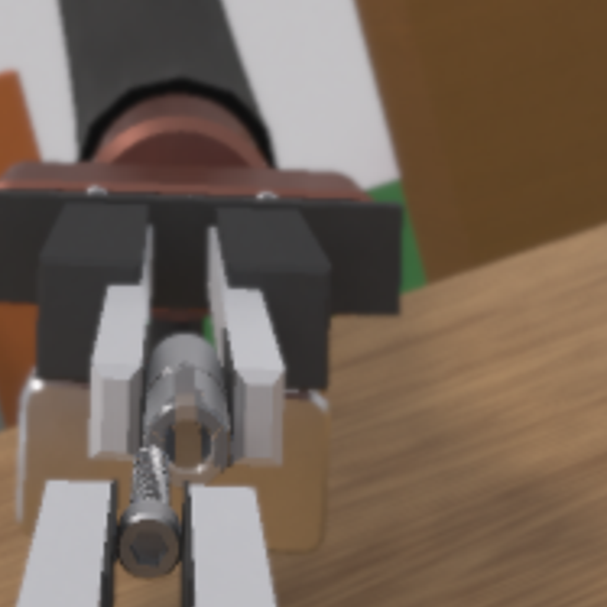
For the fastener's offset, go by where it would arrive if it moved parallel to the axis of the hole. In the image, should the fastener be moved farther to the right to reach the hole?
Yes
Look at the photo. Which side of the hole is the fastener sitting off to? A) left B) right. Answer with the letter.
A
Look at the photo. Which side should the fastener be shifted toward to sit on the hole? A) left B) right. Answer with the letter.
B
